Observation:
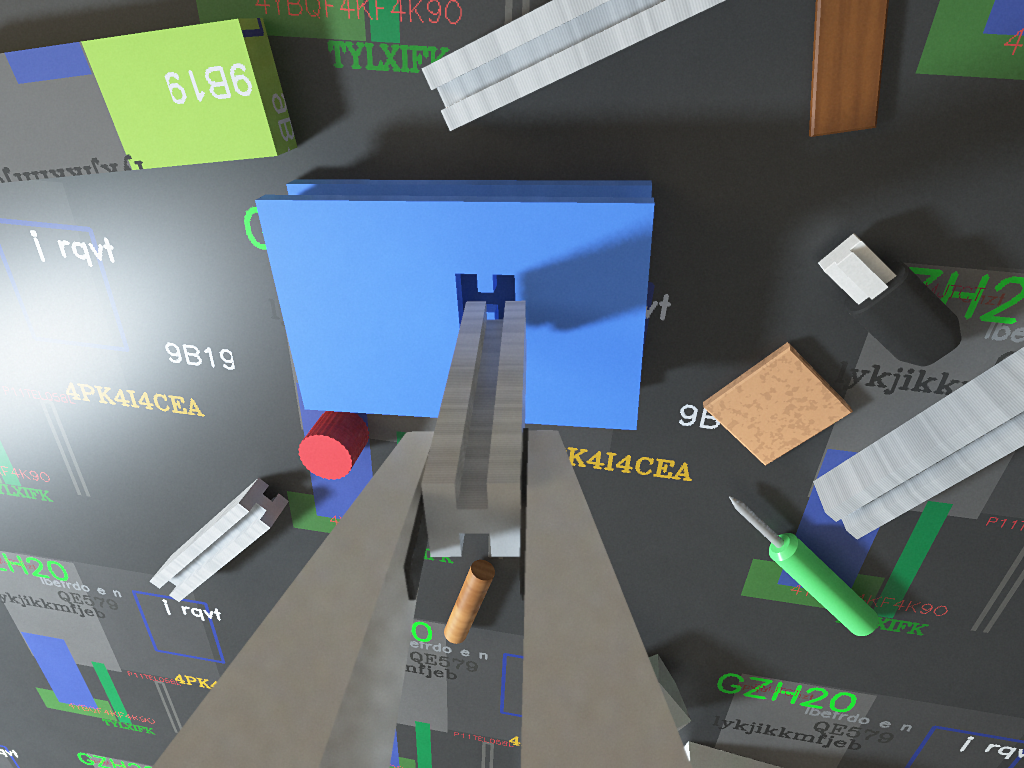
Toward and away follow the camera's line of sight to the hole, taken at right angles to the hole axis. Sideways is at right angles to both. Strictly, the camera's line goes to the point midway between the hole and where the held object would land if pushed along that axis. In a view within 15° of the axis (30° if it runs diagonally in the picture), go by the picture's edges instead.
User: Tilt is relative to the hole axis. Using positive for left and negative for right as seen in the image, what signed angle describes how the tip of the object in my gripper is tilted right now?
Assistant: 6°
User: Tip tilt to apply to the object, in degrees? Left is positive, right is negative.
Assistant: -6°
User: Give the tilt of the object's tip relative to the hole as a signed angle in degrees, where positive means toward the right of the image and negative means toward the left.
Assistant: -6°
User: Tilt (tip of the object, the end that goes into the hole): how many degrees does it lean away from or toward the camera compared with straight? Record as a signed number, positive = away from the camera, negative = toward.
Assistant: 4°
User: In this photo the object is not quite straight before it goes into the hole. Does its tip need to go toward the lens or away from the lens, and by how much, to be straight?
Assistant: Toward the lens, 4°
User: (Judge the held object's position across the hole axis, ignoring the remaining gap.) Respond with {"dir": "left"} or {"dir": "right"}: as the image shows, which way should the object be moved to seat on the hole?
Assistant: {"dir": "left"}
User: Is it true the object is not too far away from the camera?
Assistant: No
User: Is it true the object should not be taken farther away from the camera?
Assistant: Yes
